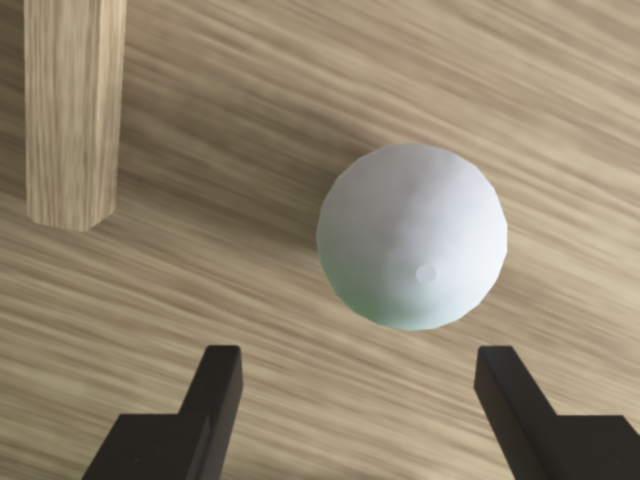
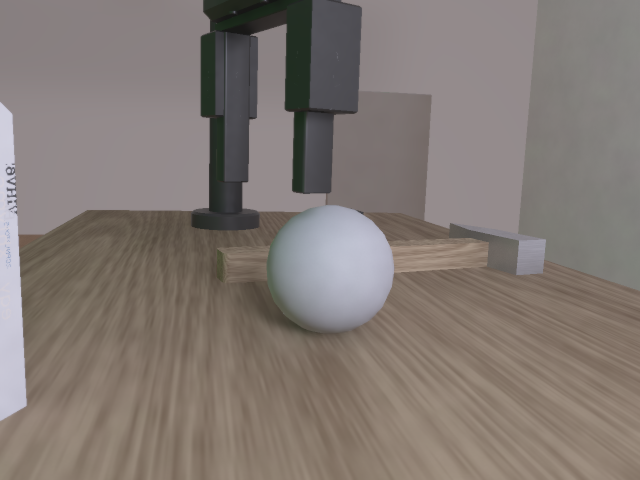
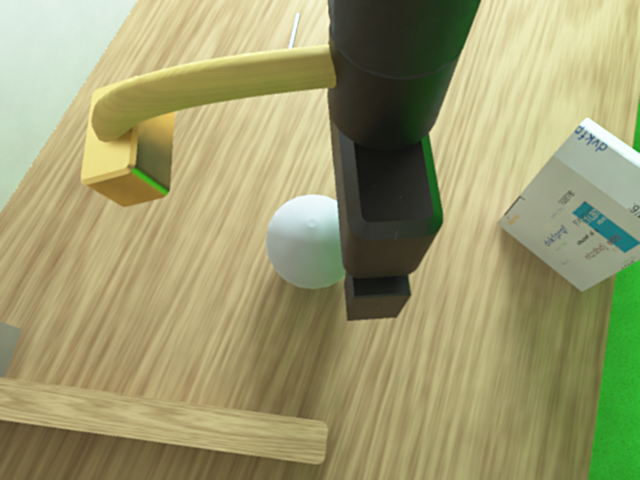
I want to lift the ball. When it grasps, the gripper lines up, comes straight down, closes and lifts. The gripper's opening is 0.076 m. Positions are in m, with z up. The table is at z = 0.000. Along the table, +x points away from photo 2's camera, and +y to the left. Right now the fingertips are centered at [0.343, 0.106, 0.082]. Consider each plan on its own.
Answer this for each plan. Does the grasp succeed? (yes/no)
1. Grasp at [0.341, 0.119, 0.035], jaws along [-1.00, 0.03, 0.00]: no
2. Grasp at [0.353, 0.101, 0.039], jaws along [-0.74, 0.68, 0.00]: no
